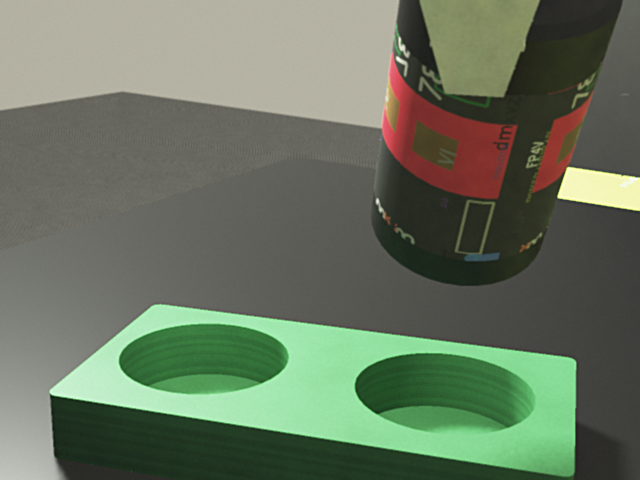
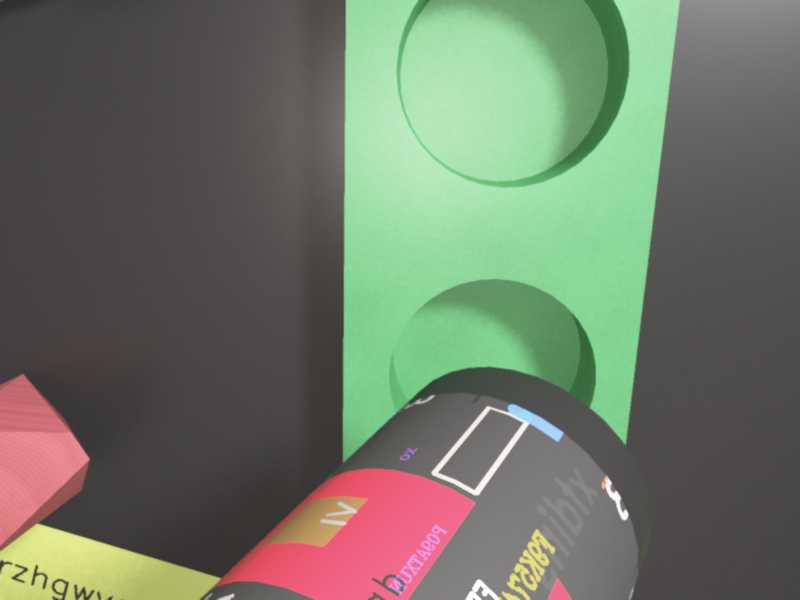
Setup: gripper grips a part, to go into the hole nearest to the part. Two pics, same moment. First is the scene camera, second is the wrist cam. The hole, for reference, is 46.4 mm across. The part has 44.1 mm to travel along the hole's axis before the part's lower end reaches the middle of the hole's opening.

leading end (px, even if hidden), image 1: [455, 226]
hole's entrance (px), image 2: [491, 379]
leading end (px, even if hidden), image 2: [517, 479]
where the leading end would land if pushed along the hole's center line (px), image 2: [492, 378]
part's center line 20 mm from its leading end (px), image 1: [469, 165]
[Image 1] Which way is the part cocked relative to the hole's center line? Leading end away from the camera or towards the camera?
away
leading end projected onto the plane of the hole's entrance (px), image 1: [443, 389]
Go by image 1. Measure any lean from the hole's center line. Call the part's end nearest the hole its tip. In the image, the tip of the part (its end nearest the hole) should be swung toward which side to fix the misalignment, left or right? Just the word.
right
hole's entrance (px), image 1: [444, 390]
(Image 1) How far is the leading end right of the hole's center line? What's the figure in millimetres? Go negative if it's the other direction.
-0.3
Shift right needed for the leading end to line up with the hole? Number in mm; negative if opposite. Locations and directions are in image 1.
0.3
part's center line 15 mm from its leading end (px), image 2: [478, 539]
